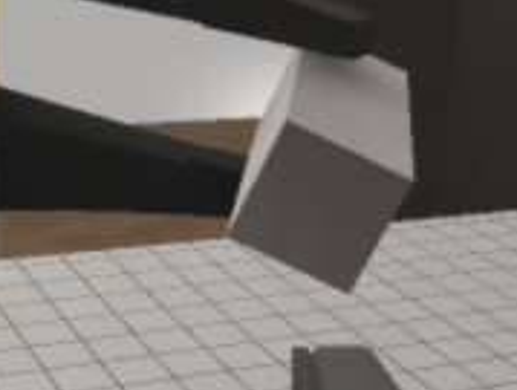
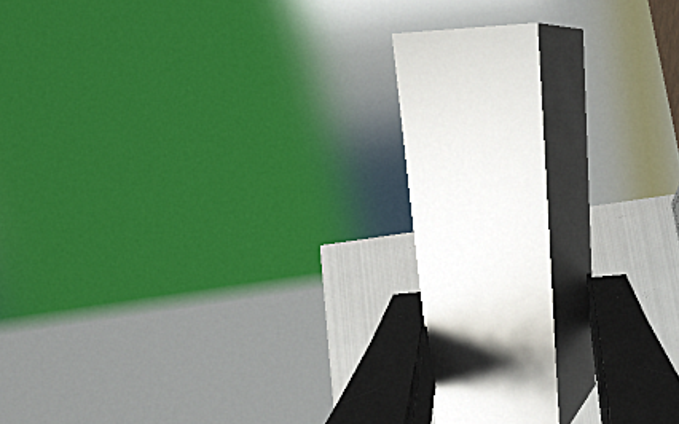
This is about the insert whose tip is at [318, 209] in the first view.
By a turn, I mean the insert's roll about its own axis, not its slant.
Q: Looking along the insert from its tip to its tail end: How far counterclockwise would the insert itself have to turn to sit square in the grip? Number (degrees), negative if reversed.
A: 19
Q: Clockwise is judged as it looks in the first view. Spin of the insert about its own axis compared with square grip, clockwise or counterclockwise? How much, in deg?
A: 19° clockwise
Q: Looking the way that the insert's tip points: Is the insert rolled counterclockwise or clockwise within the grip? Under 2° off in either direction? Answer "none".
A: counterclockwise
